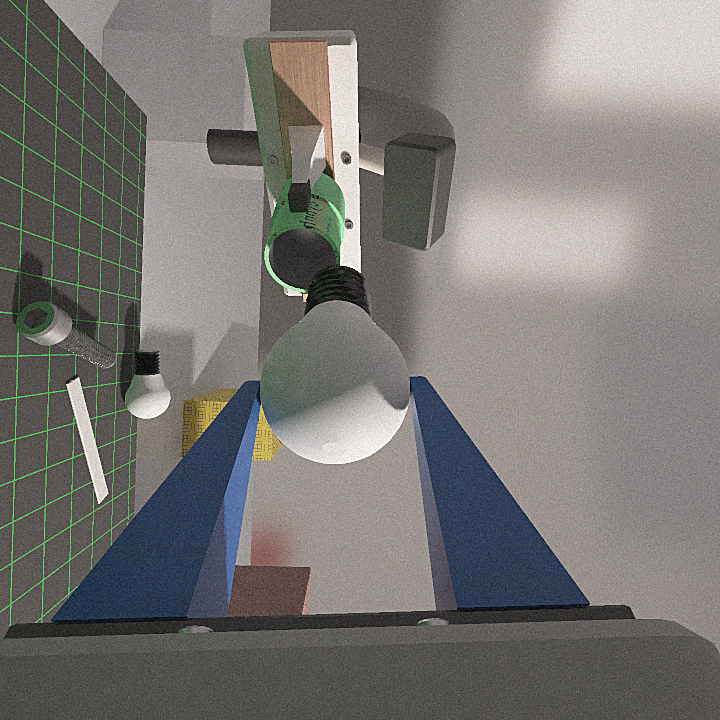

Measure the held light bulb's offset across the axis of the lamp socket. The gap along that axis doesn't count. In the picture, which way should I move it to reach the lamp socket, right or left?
left

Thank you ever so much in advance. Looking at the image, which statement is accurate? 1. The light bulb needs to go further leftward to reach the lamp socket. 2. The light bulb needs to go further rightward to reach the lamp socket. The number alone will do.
1

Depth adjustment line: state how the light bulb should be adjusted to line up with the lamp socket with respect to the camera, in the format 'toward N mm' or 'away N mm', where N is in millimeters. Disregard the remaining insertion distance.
toward 11.3 mm

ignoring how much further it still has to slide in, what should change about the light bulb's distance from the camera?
make it closer

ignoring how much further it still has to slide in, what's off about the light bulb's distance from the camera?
it's too far
